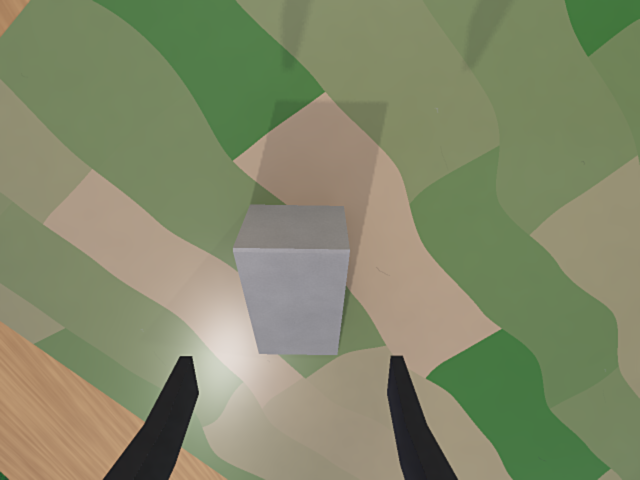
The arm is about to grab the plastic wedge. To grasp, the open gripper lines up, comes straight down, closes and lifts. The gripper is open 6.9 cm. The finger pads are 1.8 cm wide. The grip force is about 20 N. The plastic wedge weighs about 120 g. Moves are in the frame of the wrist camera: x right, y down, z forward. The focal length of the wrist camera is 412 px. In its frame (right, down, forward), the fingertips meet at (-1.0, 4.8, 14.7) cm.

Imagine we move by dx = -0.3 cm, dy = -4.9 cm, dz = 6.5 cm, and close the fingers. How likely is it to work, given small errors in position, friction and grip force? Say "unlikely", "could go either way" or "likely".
likely
